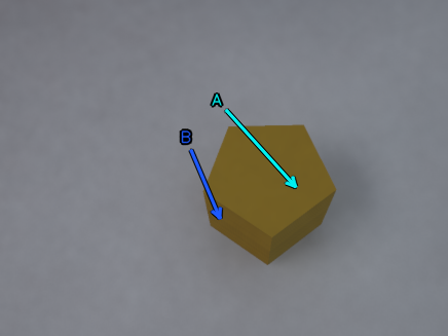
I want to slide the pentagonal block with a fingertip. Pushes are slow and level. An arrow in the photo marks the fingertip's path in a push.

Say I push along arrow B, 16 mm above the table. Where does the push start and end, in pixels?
From (191, 150) to (219, 217)

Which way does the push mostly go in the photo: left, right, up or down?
down

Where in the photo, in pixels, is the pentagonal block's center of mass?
(266, 191)

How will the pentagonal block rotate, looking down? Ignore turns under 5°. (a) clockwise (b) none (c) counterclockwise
c
